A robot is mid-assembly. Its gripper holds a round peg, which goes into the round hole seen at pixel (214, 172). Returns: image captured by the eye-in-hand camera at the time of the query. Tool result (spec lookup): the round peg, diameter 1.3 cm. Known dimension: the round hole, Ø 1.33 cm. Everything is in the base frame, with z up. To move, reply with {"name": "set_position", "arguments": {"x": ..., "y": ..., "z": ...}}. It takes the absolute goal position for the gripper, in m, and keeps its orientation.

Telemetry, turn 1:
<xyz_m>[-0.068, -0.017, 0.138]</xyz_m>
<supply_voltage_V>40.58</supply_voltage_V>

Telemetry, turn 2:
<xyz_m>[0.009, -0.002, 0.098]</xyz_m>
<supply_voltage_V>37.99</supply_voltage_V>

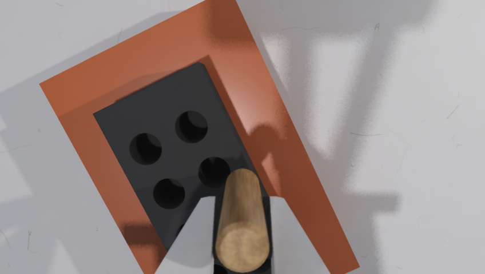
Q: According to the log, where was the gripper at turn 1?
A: [-0.068, -0.017, 0.138]

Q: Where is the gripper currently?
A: [0.009, -0.002, 0.098]

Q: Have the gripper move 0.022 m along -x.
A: {"name": "set_position", "arguments": {"x": -0.013, "y": -0.002, "z": 0.098}}

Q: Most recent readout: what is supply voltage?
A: 37.99 V
